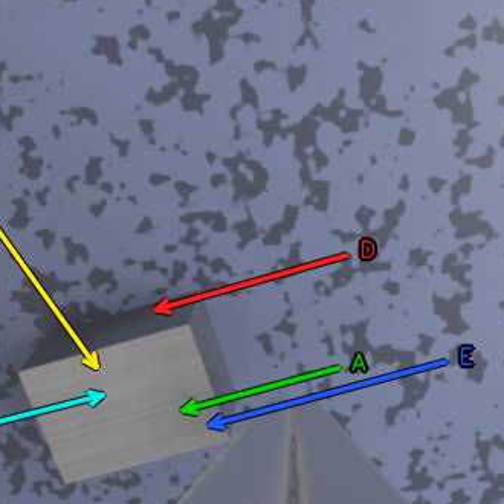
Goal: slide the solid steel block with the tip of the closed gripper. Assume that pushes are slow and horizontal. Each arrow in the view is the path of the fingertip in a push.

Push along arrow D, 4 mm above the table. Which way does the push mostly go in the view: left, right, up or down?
left

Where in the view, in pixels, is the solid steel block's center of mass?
(134, 384)

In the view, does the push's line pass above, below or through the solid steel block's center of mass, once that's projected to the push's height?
Above it

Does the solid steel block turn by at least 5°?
Yes.
